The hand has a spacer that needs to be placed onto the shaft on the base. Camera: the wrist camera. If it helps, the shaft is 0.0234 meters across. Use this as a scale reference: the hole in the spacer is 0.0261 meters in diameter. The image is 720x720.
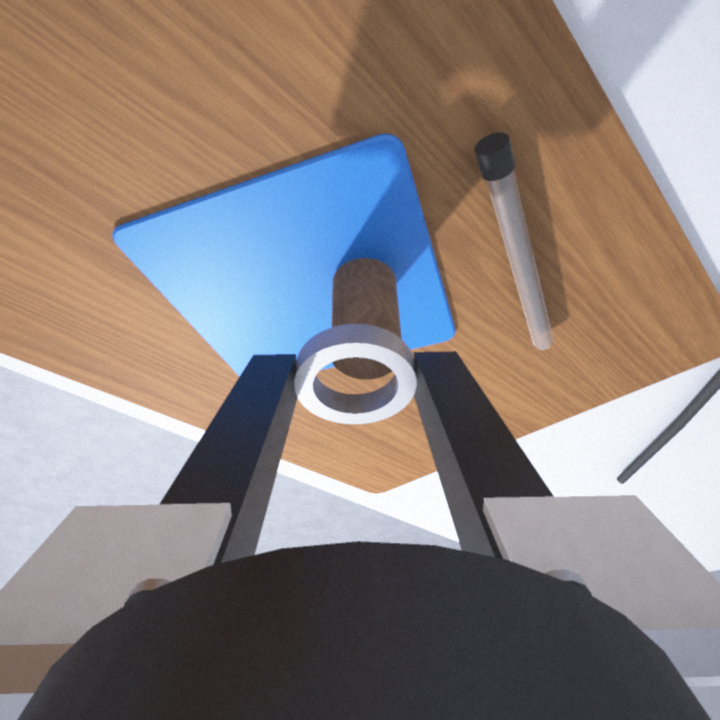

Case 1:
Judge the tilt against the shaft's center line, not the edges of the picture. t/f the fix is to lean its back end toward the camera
false
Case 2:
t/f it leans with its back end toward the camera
true
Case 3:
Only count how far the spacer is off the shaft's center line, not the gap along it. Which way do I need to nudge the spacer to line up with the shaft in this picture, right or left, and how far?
Right, 3.8 mm
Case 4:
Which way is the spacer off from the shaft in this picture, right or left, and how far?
Left, 3.8 mm
